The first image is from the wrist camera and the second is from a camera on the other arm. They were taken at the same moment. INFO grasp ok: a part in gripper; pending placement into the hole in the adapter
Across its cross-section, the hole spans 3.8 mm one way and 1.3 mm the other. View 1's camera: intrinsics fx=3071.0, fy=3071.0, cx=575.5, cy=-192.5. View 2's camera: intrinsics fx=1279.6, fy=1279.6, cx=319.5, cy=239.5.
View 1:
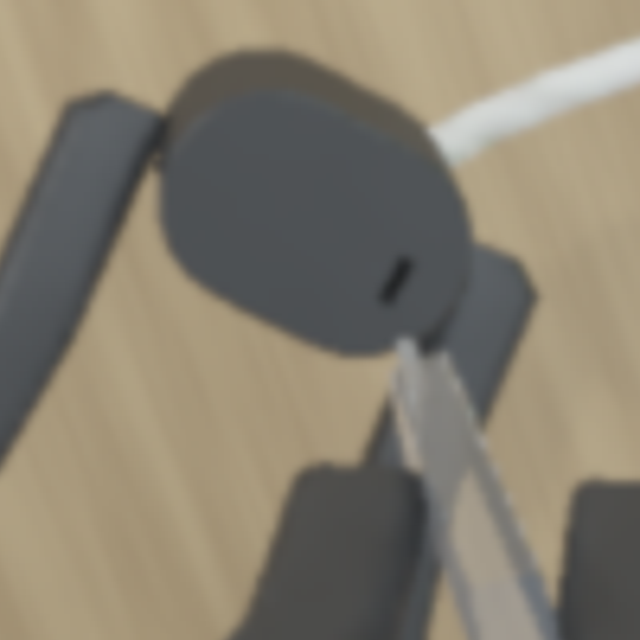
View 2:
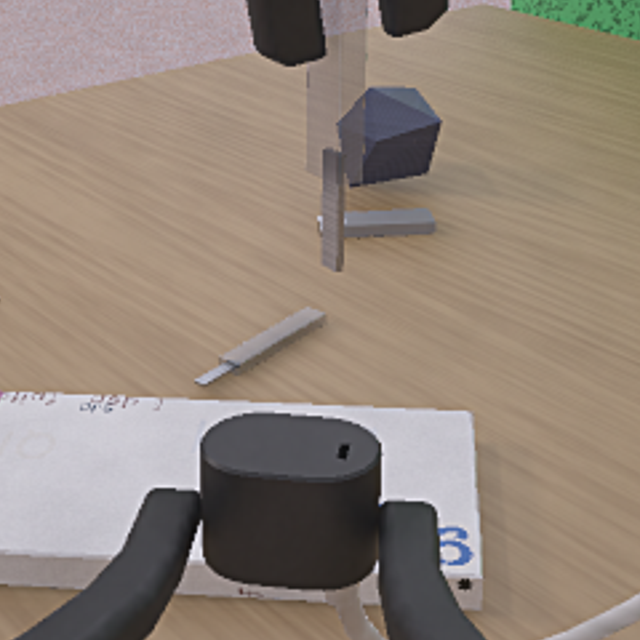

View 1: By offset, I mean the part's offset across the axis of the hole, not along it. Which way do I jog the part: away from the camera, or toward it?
away

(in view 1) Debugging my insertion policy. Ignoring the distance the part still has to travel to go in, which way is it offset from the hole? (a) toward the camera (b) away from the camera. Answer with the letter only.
a

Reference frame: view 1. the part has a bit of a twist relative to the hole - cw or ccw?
ccw

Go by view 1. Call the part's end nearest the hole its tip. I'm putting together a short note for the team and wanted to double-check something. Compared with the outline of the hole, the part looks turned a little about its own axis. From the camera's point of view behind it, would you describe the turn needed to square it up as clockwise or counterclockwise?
Clockwise

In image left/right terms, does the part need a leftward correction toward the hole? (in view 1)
No

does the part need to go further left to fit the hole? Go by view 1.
no

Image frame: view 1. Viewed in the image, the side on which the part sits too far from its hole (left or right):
Left
